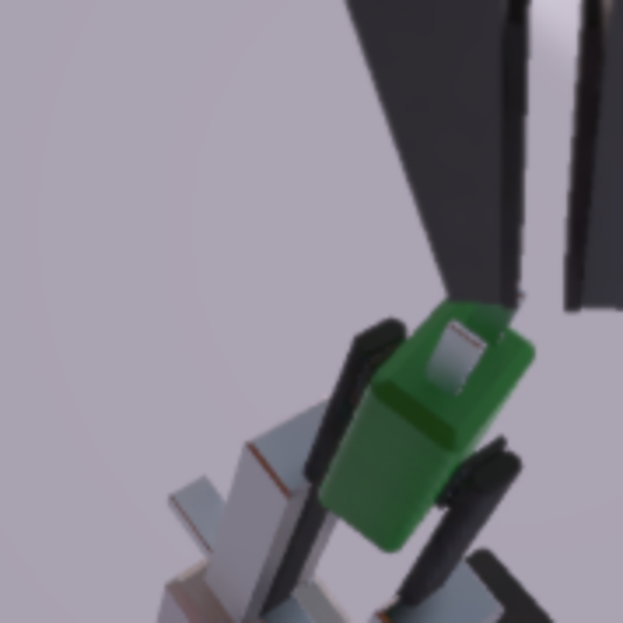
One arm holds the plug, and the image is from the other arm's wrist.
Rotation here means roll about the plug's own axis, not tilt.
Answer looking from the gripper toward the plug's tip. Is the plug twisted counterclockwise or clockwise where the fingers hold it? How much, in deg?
clockwise, 16 degrees
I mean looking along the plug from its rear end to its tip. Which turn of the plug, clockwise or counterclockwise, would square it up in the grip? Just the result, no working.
counterclockwise
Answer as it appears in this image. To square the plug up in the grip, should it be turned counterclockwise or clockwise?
clockwise
